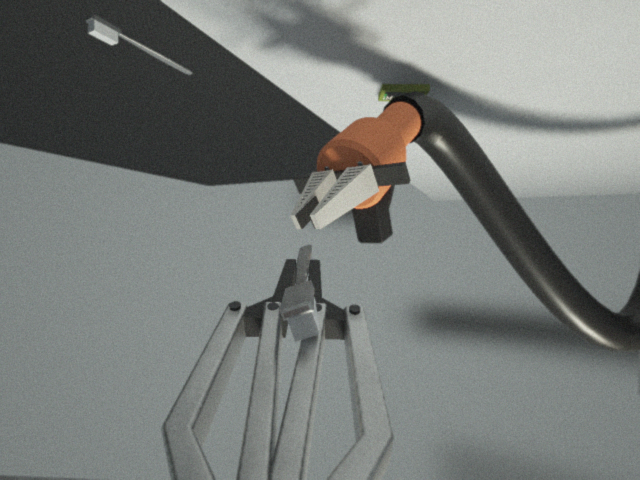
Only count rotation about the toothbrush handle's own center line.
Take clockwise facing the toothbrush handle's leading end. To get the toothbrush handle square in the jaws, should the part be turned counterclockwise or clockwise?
Counterclockwise
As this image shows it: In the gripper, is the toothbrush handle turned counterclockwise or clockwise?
Counterclockwise
